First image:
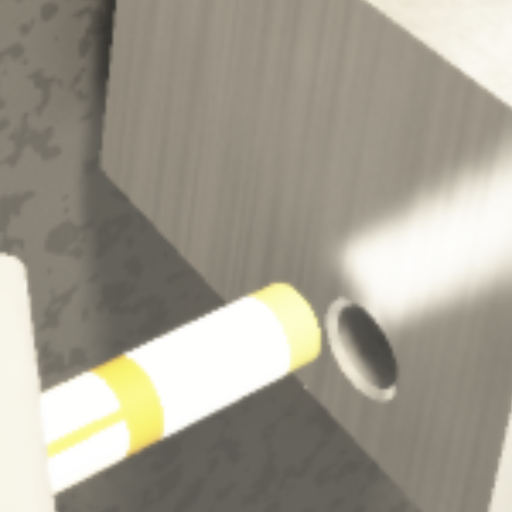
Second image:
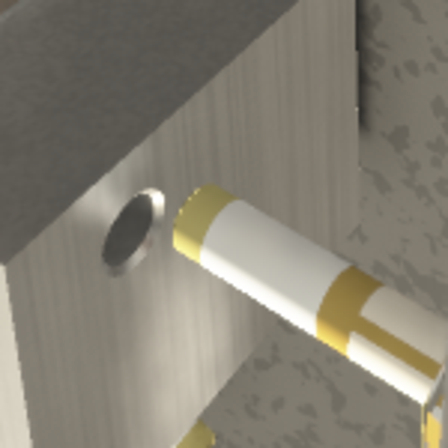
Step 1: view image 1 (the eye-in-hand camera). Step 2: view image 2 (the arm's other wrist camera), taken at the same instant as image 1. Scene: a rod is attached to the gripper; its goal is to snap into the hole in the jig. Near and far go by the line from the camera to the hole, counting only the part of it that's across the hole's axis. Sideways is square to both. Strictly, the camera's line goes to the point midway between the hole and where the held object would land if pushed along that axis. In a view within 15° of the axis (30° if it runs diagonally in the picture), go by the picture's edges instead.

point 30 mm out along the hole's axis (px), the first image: (74, 496)
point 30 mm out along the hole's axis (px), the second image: (395, 373)
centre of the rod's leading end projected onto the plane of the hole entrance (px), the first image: (322, 307)
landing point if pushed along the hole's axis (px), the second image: (168, 201)
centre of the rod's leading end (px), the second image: (192, 214)
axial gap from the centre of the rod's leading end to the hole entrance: 3.1 mm

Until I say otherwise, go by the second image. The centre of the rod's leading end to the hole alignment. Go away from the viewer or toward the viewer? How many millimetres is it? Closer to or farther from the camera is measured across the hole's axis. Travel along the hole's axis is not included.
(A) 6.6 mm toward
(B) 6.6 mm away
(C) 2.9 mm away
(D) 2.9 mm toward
D

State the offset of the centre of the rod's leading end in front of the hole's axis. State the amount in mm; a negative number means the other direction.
-2.9

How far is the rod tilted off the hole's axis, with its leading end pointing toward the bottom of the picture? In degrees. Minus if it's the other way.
-3.0
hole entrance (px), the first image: (361, 349)
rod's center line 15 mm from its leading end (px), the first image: (164, 385)
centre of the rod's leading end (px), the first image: (295, 320)

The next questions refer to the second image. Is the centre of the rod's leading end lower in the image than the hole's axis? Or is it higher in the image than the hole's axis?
higher
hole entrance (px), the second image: (133, 232)
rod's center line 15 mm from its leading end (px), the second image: (313, 287)
